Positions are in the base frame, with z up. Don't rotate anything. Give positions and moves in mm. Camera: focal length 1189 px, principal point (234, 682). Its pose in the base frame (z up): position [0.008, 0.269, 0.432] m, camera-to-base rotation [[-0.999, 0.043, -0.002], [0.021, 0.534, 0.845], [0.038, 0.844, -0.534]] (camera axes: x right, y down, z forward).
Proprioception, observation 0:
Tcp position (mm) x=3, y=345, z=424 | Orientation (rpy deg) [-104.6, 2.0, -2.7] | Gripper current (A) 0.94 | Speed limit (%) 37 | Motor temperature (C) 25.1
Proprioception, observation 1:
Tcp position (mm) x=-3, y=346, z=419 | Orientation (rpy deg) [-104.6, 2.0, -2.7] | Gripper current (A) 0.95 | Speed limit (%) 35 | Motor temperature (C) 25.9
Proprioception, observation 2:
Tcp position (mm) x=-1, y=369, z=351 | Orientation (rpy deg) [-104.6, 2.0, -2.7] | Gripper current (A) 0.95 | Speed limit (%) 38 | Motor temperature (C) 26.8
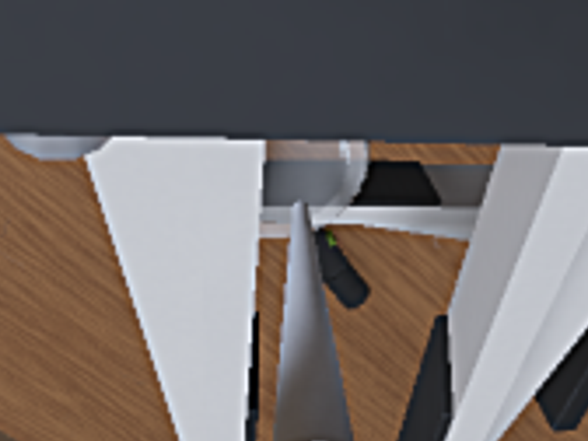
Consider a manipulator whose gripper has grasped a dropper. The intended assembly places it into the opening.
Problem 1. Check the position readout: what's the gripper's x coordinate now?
-1 mm

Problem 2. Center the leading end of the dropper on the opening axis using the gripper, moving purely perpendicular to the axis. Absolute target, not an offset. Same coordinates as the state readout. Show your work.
Now at x=-1, y=369, z=351
Move by x=1, y=0, z=0
x: -1 + 1 = 0
y: 369 + 0 = 369
z: 351 + 0 = 351
Final answer: x=0, y=369, z=351
